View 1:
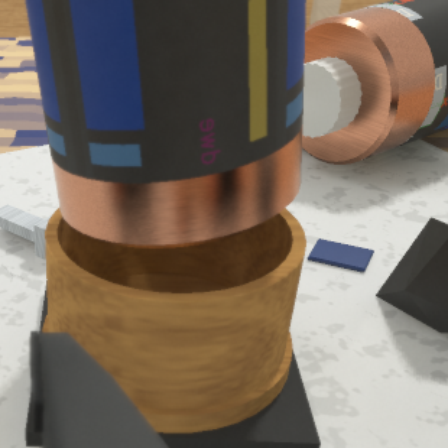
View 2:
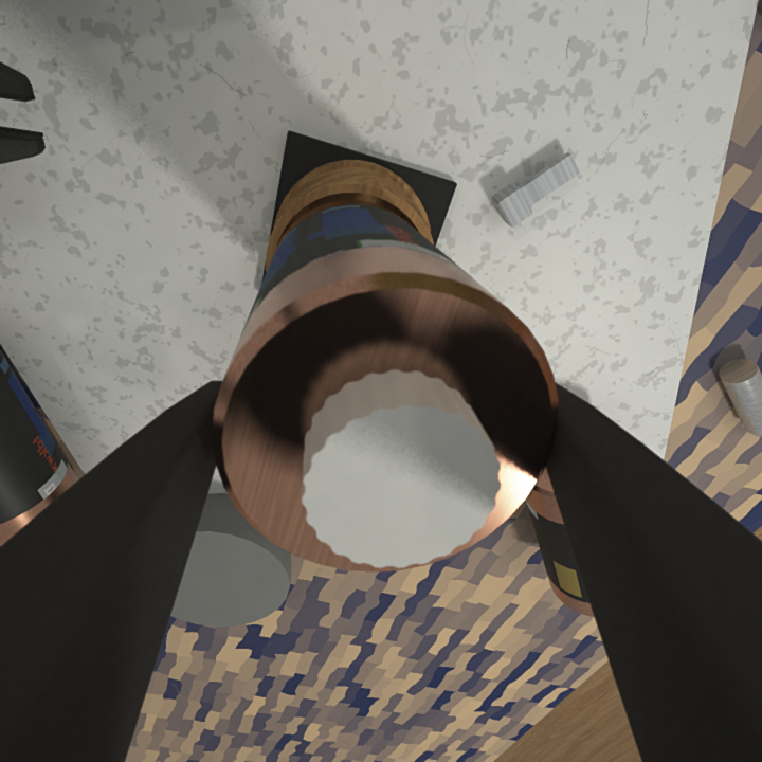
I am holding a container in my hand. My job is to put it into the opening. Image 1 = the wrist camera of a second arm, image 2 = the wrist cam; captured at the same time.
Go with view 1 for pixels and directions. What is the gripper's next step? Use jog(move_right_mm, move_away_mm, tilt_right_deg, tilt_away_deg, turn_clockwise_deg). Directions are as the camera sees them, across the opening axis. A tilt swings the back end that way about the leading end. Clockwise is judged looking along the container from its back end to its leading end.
jog(-0.4, 0.0, 8, -2, 0)
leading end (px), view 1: [175, 195]
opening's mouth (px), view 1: [171, 229]
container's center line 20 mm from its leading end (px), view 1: [170, 122]
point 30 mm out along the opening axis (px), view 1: [179, 124]
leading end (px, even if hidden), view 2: [351, 283]
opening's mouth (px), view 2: [352, 273]
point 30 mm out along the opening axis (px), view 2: [351, 302]
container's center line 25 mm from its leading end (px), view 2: [355, 301]
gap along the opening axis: 10 mm
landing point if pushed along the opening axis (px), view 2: [351, 274]
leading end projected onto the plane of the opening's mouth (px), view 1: [173, 229]

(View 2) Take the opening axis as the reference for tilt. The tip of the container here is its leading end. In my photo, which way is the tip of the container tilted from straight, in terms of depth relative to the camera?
Away from the camera
